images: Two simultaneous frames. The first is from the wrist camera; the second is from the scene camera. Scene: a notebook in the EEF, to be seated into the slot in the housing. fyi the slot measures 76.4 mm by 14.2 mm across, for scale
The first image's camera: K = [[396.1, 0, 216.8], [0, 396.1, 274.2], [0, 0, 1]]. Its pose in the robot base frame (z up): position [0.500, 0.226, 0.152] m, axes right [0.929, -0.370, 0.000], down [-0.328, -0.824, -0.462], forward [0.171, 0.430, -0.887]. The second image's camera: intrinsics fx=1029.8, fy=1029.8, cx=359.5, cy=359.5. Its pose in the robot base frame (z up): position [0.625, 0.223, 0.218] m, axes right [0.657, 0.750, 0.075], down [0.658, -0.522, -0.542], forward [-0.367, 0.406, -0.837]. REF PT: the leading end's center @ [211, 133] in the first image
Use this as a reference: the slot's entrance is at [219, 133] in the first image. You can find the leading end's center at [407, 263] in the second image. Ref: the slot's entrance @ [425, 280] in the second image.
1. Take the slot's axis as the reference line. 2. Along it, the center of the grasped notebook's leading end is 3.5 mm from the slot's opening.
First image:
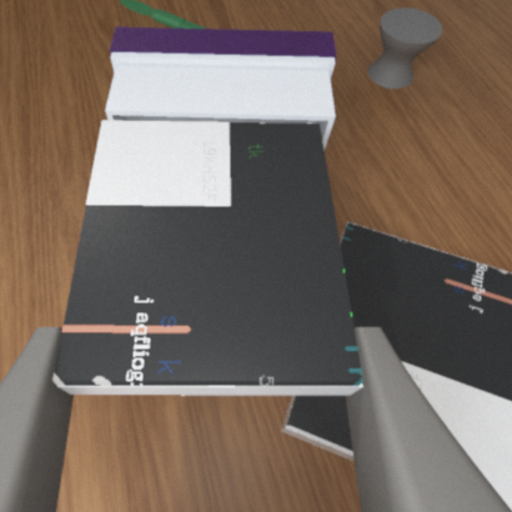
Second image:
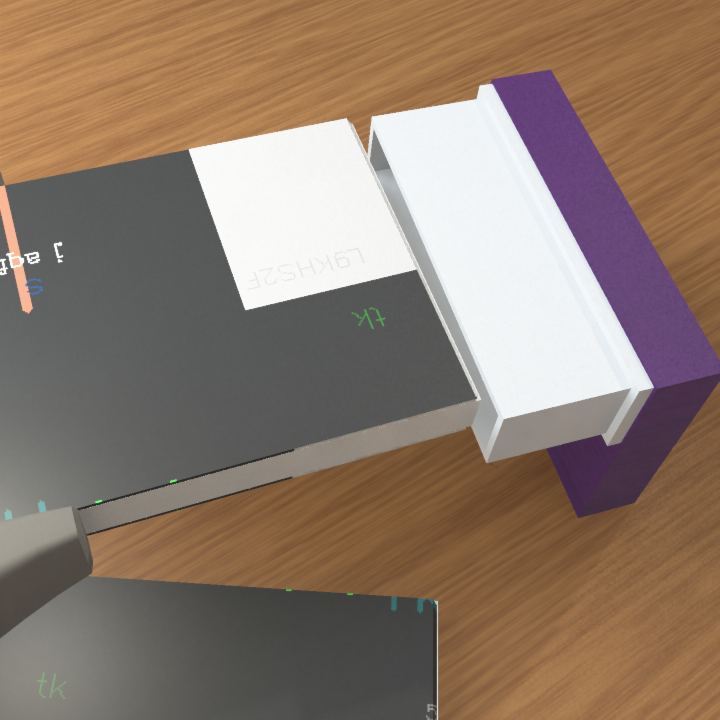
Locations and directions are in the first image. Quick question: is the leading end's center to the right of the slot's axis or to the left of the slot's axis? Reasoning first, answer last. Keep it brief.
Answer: Leading end at [211, 133], slot at [219, 133]
Gap along the axis ≈ 3.5 mm
Pushed straight in, it lands at [211, 126]
Its miss has a component of 8.2 px left
Scale that way ≈ 2.75 px/mm
Offset = 8.2 / 2.75 = 3.0 mm
So: left
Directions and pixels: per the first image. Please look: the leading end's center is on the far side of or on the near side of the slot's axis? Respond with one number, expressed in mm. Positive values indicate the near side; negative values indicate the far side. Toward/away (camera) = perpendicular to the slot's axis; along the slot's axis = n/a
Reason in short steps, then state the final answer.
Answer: The first image: leading end at [211, 133], slot at [219, 133]
The second image: leading end at [407, 263], slot at [425, 280]
Let g be the gap along the axis, d the offset away from the first image's camera, and s the offset to the right in the first image
s ≈ -3.0 mm
In the first image it looks 0.1 mm out along the axis: 0.68 g + 0.73 d + 0.01 s = 0.1
In the second image it looks 3.0 mm out along the axis: 0.95 g + 0.25 d - 0.16 s = 3.0
Solving: g = 3.5 mm, d = -3.0 mm
So: 3.0
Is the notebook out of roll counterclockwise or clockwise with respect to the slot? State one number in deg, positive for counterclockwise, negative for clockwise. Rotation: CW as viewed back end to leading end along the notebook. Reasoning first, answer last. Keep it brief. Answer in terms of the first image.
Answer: Across its leading end, its midline runs from [108, 132] to [313, 134]
Matched to the slot, that would run from [108, 133] to [314, 133]
So it's rolled about 1° clockwise
So: -1
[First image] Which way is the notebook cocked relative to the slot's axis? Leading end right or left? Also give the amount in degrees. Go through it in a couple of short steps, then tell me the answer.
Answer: Leading end at [211, 133]
50 mm back along its center line: [210, 254]
If it were straight, that would be at [203, 254]
The difference has a component of 6.3 px right
At about 3.35 px/mm, that's 6.3 / 3.35 = 1.9 mm
Its back end leans asin(1.9 / 50) = 2° that way, so its leading end points left
So: 2° left
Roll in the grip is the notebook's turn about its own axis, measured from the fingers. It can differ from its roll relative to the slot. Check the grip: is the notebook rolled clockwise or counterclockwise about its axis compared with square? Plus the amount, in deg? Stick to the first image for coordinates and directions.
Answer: 1° clockwise
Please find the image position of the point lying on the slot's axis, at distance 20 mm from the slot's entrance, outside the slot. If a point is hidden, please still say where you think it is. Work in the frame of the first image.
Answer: [217, 175]
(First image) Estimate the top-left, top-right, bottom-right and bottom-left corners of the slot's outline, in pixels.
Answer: [111, 114], [328, 120], [319, 150], [120, 145]
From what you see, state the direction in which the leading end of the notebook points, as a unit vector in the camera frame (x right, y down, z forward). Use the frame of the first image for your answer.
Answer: [0.00, -0.89, 0.46]
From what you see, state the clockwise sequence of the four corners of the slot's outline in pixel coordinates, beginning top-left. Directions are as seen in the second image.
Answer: [373, 128], [498, 415], [484, 451], [368, 172]
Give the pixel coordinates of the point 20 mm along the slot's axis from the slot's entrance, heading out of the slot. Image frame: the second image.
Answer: [335, 298]
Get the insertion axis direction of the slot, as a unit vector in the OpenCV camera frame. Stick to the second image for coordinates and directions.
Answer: [0.95, -0.21, 0.22]
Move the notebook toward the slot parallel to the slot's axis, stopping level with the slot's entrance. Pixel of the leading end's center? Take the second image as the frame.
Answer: [423, 260]
